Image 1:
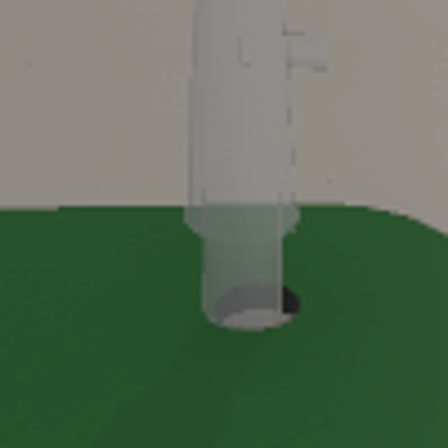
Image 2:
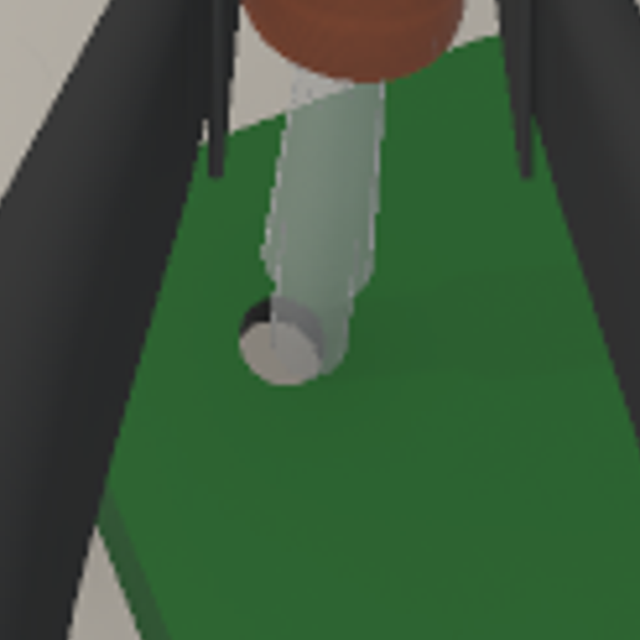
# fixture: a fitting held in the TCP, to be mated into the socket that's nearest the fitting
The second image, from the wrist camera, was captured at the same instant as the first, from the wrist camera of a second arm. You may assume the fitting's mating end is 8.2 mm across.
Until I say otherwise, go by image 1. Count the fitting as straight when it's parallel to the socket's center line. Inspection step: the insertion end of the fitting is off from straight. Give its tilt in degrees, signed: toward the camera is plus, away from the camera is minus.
3°

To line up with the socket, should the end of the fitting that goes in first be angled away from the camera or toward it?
away

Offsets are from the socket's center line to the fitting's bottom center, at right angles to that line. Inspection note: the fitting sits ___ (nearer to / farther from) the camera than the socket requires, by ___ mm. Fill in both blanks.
Nearer to, 2.1 mm

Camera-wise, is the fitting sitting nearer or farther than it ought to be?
nearer

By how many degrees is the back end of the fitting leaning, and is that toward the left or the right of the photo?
3°, toward the right.

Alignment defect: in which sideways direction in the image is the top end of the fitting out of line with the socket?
Right

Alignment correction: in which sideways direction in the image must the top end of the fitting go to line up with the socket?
Left

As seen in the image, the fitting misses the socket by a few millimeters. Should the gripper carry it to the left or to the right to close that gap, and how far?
To the right, 1.5 mm

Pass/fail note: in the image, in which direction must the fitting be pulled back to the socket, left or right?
Right
